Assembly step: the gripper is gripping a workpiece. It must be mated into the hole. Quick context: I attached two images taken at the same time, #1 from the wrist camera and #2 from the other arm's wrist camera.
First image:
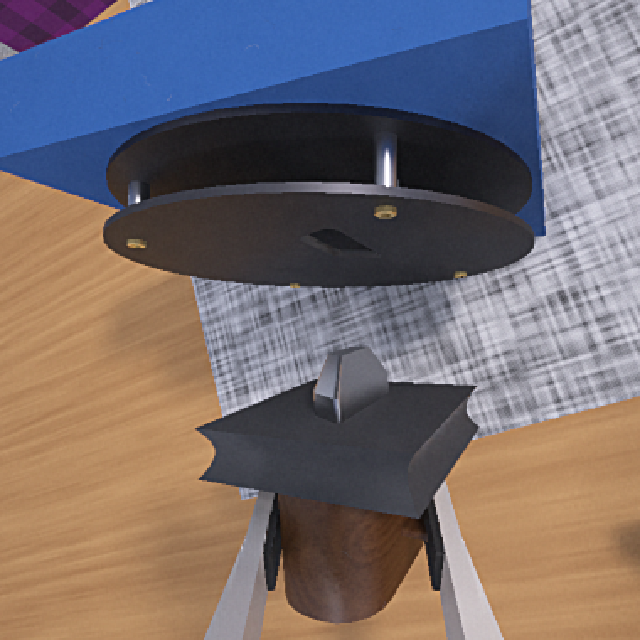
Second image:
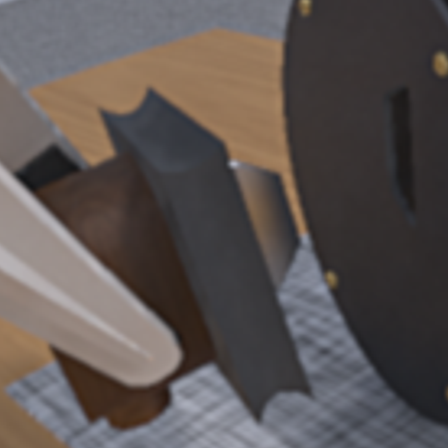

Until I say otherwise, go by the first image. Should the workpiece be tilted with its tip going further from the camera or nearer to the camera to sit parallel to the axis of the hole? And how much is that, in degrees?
Further, 9°
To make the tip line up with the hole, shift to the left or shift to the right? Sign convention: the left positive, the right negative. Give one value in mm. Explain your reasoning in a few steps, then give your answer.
Tip at (346, 350), hole at (339, 246)
Gap along the axis ≈ 27.7 mm
Pushed straight in, it lands at (346, 251)
Its miss has a component of 7.3 px to the right
Scale that way ≈ 3.65 px/mm
Offset = 7.3 / 3.65 = 2.0 mm
Answer: 2.0
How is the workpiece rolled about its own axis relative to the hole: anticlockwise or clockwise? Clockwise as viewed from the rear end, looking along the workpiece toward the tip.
Anticlockwise
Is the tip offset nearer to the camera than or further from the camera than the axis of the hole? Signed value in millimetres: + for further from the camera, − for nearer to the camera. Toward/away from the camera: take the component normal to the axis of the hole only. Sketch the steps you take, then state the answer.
The first image: tip at (346, 350), hole at (339, 246)
The second image: tip at (287, 204), hole at (398, 150)
Let g be the gap along the axis, d the offset away from the first image's camera, and s the offset to the right in the first image
s ≈ 2.0 mm
In the first image it looks 28.3 mm out along the axis: 0.97 g + 0.23 d = 28.3
In the second image it looks 5.3 mm across the axis (down is positive): 0.66 d + 0.75 s = 5.3
Solving: g = 27.8 mm, d = 5.8 mm
Answer: 5.8
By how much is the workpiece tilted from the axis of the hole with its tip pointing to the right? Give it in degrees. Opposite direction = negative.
-4
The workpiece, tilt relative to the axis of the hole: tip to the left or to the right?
Left
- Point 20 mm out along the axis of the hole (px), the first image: (339, 320)
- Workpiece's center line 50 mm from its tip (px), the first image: (358, 528)
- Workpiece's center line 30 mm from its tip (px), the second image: (162, 262)
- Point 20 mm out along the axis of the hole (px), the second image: (318, 171)
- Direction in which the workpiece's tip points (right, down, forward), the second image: [0.84, -0.43, 0.32]
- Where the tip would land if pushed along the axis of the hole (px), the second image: (399, 174)
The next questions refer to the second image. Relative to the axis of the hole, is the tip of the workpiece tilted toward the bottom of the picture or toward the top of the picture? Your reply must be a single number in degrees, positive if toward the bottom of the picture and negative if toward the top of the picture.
-9
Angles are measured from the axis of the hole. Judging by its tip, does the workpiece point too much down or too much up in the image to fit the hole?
up
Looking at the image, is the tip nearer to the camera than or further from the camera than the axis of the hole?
Further
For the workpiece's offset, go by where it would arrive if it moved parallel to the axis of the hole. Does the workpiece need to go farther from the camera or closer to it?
Closer to the camera, by 3.0 mm.
